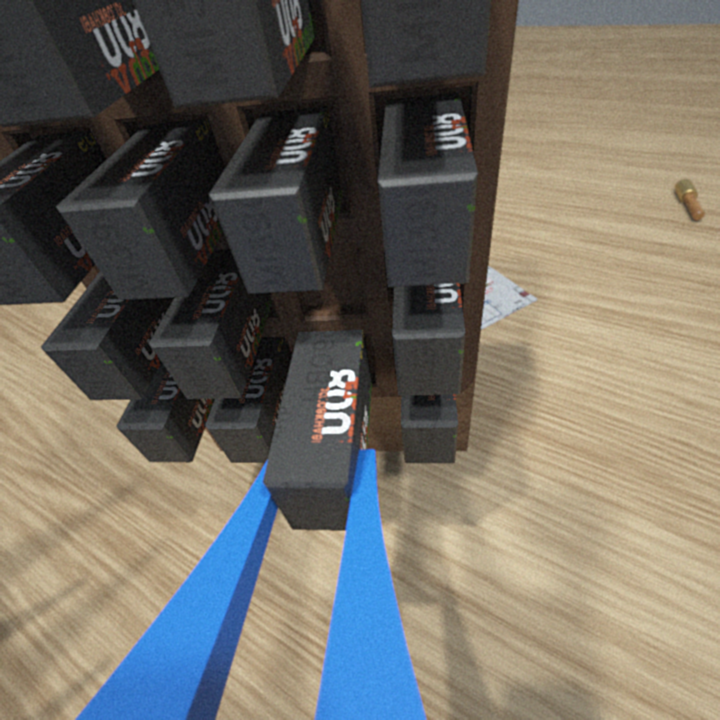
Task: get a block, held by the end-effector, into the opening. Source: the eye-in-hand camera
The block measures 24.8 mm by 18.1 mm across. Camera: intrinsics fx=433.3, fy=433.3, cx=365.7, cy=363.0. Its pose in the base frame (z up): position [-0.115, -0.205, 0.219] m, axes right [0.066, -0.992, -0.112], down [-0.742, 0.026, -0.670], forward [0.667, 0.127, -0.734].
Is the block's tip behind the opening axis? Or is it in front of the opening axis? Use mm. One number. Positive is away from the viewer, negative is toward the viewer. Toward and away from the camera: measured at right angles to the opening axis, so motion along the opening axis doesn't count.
+1.9

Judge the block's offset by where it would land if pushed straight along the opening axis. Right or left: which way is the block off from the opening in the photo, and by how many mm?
Right, 7.5 mm

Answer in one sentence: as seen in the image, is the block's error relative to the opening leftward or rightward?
Its error is rightward.

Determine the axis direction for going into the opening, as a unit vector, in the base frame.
[1.00, 0.00, 0.00]

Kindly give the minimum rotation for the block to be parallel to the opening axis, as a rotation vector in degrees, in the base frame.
[0, 0, 0]

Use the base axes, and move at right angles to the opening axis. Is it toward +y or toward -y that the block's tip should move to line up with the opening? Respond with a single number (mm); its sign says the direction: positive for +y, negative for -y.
+6.6

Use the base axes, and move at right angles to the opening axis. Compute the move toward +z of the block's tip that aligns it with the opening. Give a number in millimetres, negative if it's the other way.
+4.0

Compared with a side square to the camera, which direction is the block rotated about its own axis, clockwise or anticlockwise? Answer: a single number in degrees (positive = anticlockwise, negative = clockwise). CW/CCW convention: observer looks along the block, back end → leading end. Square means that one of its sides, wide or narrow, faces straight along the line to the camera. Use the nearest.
+15
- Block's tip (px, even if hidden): x=337, y=359
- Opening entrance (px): x=326, y=284
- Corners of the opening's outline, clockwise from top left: x=282, y=248, x=355, y=243, x=365, y=316, x=302, y=318
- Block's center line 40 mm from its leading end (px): x=319, y=483
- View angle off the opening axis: 39 degrees
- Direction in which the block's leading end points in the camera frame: [0.06, -0.74, 0.67]
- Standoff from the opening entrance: 31.2 mm
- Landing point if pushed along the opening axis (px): x=347, y=293
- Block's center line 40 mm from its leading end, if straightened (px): x=319, y=483
